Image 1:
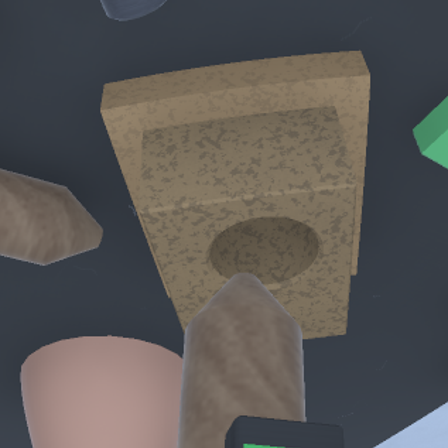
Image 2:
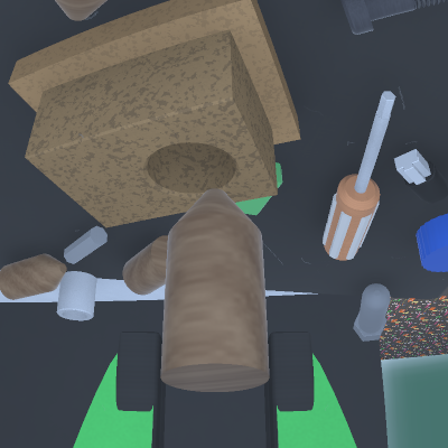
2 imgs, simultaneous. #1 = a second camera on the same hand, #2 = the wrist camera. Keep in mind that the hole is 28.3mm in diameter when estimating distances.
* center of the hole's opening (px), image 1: (265, 256)
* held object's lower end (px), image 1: (244, 280)
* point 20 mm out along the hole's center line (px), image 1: (273, 322)
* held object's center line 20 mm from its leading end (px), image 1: (243, 356)
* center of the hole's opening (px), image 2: (191, 172)
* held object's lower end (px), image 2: (215, 195)
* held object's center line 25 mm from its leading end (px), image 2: (215, 272)
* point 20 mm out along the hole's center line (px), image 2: (189, 227)
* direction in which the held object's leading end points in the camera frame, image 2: [0.00, -0.86, 0.50]
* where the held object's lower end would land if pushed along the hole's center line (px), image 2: (214, 156)
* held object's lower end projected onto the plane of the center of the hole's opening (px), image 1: (239, 234)
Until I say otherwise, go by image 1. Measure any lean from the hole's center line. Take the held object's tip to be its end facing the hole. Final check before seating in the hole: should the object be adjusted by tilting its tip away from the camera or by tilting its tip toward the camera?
It should be adjusted by tilting its tip 1.5° toward the camera.
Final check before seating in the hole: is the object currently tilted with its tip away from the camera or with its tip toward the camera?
It is tilted with its tip 1.5° away from the camera.
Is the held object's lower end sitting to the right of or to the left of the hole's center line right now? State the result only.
left
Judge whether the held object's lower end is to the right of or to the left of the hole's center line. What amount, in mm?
5.7 mm left
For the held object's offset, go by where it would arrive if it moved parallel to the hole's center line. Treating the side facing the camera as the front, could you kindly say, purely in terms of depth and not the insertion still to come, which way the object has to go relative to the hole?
Toward the back
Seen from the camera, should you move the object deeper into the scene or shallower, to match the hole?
Deeper
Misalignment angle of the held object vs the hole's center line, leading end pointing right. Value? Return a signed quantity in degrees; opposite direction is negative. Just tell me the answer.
5.1
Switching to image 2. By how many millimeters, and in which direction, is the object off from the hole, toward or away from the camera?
8.7 mm toward the camera
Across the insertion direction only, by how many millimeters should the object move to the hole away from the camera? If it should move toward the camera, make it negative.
+8.7 mm
